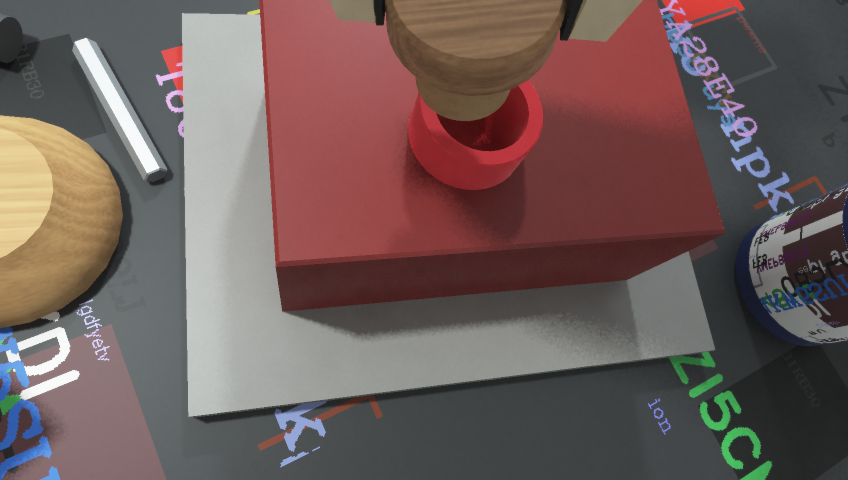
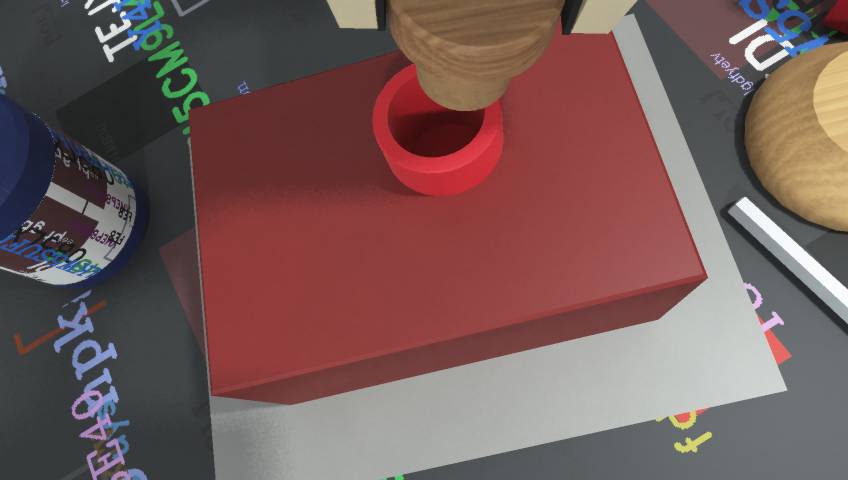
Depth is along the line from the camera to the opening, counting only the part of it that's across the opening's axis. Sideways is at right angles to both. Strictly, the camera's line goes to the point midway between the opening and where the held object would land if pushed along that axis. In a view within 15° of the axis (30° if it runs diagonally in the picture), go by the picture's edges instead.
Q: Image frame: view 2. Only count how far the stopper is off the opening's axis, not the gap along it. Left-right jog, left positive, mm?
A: 7.7 mm

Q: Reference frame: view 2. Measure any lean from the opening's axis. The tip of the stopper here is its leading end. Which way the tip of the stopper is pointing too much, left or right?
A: It points too much to the left.

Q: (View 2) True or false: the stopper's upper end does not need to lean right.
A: true

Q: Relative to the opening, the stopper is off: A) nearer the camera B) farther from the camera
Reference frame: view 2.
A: B

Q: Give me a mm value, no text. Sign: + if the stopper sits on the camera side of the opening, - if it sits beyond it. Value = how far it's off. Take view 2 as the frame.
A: -0.9

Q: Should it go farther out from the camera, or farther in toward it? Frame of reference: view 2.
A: Farther in toward the camera, 0.9 mm.
